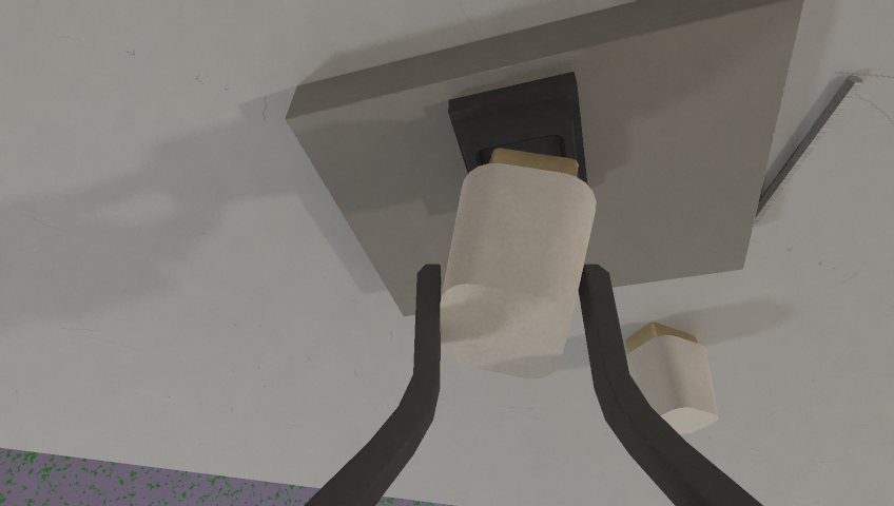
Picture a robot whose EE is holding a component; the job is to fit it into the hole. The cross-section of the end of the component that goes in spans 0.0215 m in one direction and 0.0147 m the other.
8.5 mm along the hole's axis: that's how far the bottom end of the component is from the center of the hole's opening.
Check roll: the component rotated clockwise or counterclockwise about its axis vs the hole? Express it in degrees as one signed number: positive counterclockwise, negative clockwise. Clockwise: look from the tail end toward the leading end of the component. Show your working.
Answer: Across its leading end, its midline runs from (491, 194) to (566, 206)
Matched to the hole, that would run from (491, 202) to (566, 197)
So it's rolled about 16° clockwise
Answer: -16
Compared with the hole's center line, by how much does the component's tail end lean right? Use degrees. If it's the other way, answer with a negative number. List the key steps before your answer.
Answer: Leading end at (528, 200)
30 mm back along its center line: (503, 324)
If it were straight, that would be at (543, 340)
The difference has a component of 38.0 px left
At about 6.88 px/mm, that's 38.0 / 6.88 = 5.5 mm
Its tail end leans asin(5.5 / 30) = 11° that way, so its leading end points right
Answer: -11
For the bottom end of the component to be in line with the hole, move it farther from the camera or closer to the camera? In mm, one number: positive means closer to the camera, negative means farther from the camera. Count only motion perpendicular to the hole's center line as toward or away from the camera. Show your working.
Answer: Leading end at (528, 200), hole at (527, 187)
Gap along the axis ≈ 8.5 mm
Pushed straight in, it lands at (524, 169)
Its miss has a component of 18.4 px closer to the camera
Scale that way ≈ 3.77 px/mm
Offset = 18.4 / 3.77 = 4.9 mm
Answer: -4.9
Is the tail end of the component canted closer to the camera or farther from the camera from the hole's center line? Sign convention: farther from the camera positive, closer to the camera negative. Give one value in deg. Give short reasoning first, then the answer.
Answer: If it were straight, the component would be seen about 44° from end-on
It's seen about 37° from end-on
Its tail end leans 44 - 37 = 7° closer to the camera, so its leading end points farther from the camera
Answer: -7
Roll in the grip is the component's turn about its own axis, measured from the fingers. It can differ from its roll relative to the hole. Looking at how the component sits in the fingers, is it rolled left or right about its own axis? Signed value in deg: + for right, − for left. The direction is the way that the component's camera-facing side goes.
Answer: 1
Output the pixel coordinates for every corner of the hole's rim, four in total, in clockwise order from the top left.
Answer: (477, 153), (559, 136), (571, 218), (500, 230)
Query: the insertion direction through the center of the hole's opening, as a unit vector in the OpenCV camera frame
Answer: [0.02, -0.76, 0.65]
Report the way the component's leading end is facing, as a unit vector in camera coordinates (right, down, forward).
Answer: [0.23, -0.67, 0.71]
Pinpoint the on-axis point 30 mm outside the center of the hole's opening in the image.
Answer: (541, 311)
